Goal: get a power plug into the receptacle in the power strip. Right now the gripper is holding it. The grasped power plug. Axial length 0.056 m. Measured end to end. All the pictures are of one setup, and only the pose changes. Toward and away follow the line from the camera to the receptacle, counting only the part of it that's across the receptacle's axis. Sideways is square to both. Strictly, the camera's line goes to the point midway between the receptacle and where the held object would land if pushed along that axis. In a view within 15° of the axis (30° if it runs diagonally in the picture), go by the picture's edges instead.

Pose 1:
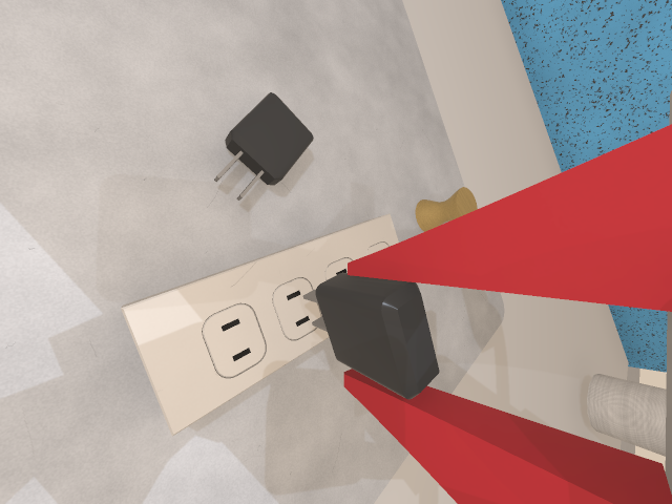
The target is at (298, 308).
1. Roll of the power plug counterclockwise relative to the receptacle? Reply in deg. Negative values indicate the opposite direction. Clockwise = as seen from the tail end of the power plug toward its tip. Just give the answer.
2.8
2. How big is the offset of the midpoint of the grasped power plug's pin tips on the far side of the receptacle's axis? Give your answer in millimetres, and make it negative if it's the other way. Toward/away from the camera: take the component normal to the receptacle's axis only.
1.9
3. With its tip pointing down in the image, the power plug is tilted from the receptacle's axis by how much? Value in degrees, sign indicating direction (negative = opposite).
-7.1

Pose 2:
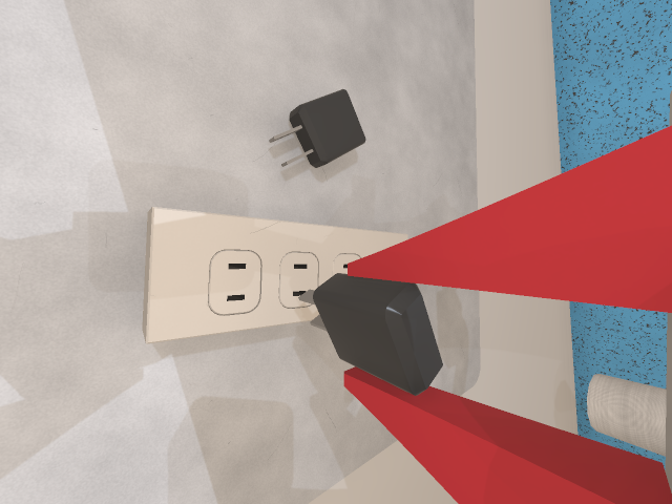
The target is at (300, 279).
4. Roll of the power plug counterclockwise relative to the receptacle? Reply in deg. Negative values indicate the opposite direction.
29.7

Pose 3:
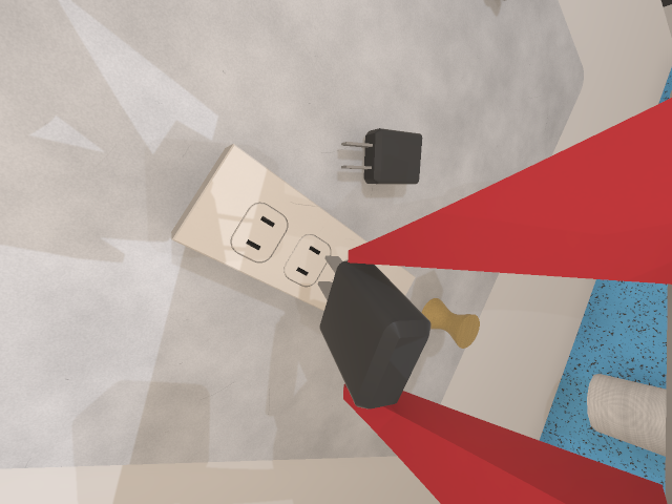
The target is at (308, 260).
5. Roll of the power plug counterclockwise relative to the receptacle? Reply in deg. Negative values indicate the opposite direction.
25.5
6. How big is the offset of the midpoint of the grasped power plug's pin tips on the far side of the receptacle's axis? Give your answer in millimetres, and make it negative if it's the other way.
-4.2
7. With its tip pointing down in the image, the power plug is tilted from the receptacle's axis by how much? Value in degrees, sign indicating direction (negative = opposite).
-15.8
